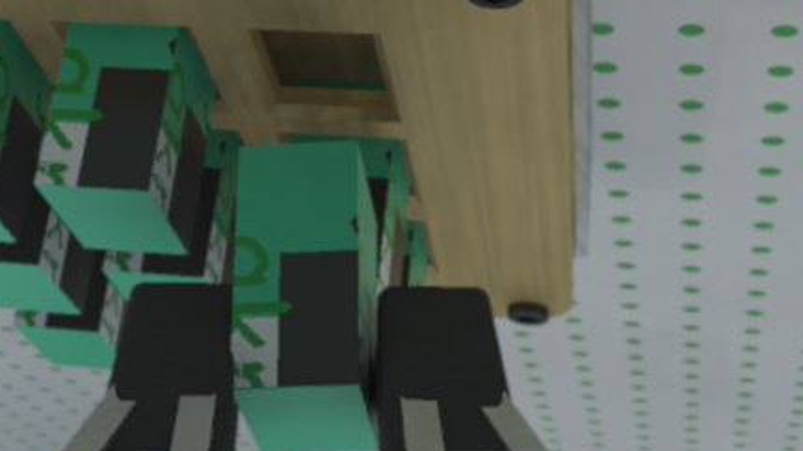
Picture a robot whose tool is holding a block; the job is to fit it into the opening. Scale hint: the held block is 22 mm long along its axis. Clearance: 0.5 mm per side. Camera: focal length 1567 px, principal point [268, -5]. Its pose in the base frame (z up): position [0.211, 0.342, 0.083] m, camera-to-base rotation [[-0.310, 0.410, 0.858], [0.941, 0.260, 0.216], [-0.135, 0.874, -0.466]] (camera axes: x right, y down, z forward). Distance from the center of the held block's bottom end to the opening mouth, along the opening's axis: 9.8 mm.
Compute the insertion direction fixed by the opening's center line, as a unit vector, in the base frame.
[0.00, 0.00, -1.00]
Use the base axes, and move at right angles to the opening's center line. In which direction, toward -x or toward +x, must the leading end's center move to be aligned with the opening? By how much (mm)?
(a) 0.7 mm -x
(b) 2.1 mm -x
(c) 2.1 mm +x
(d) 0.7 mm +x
b
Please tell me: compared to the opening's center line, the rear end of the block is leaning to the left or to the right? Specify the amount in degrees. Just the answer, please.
6° right
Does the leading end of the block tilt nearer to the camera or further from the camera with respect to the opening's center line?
further
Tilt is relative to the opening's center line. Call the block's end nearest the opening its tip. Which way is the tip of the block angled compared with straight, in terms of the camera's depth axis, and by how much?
Away from the camera, 7°
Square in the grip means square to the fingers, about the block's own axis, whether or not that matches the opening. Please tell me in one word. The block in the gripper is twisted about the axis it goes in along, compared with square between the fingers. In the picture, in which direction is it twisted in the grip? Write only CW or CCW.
CCW
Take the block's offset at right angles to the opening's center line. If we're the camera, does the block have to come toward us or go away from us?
toward us
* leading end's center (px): [310, 185]
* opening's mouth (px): [320, 77]
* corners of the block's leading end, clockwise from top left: [239, 146], [357, 139], [375, 221], [267, 226]
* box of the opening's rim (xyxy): [244, 33, 390, 118]
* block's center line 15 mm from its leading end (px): [308, 340]
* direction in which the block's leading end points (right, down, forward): [0.02, -0.82, 0.57]
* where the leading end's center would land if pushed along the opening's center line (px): [322, 88]
